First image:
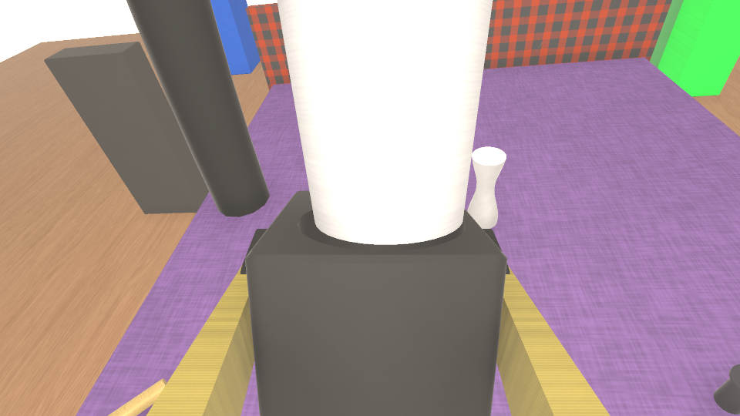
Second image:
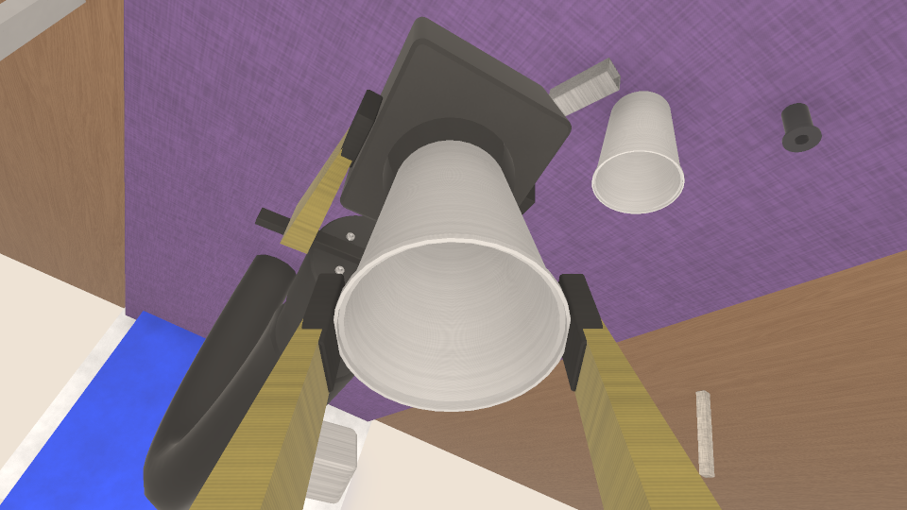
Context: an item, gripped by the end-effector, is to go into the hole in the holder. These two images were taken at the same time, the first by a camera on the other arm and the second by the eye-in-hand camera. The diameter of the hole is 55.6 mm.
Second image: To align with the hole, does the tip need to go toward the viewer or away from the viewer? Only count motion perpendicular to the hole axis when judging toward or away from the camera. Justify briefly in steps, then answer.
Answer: The second image: tip at (450, 194), hole at (449, 183)
The first image: tip at (388, 216), hole at (381, 219)
Let g be the gap along the axis, d the offset away from the second image's camera, and s the offset to the right in the second image
s ≈ -0.2 mm
In the second image it looks 4.9 mm out along the axis: 0.44 g + 0.9 d = 4.9
In the first image it looks 1.2 mm out along the axis: 0.95 g - 0.24 d + 0.18 s = 1.2
Solving: g = 2.4 mm, d = 4.3 mm
Final answer: toward
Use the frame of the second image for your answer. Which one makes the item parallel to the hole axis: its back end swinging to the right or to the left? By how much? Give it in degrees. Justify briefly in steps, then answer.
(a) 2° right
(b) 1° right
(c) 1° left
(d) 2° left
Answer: Tip at (450, 194)
50 mm back along its center line: (451, 264)
If it were straight, that would be at (457, 263)
The difference has a component of 6.2 px to the left
At about 3.0 px/mm, that's 6.2 / 3.0 = 2.1 mm
Its back end leans asin(2.1 / 50) = 2° that way, so its tip points to the right
Final answer: a
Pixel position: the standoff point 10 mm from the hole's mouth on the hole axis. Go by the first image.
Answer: (381, 191)
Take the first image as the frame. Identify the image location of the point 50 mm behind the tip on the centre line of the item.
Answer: (385, 52)
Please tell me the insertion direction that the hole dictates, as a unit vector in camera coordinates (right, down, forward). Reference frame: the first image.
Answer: [0.00, 0.96, 0.27]
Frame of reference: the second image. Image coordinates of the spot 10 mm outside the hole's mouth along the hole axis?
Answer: (450, 193)
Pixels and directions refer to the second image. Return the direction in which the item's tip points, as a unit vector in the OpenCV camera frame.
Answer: [-0.01, -0.57, 0.82]
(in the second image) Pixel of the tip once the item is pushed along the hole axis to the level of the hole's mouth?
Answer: (449, 192)
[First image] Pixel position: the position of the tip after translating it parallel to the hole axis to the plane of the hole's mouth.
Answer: (388, 223)
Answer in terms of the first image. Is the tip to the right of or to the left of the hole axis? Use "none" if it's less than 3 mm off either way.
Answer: none
